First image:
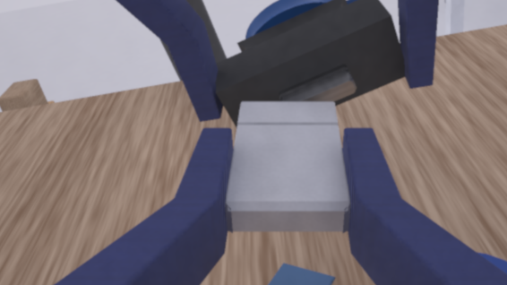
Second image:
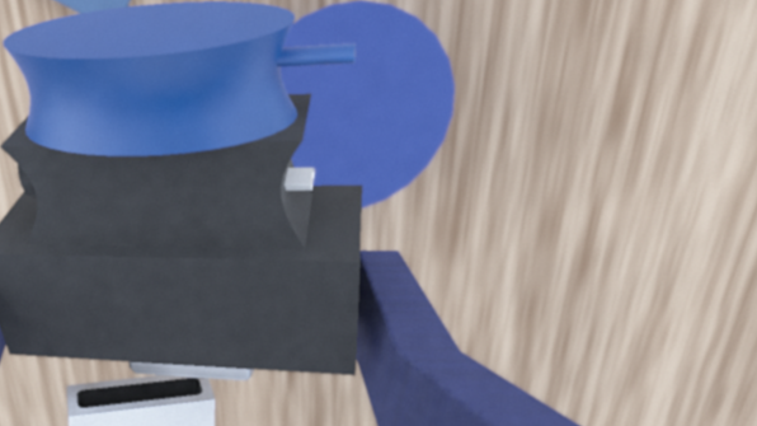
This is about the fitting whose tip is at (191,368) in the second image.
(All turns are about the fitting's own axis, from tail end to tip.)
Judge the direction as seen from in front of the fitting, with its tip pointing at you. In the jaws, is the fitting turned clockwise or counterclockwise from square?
Counterclockwise

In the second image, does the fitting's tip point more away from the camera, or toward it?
Away

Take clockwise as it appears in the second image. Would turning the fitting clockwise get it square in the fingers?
No

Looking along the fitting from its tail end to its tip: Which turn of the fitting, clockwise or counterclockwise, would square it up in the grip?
Counterclockwise
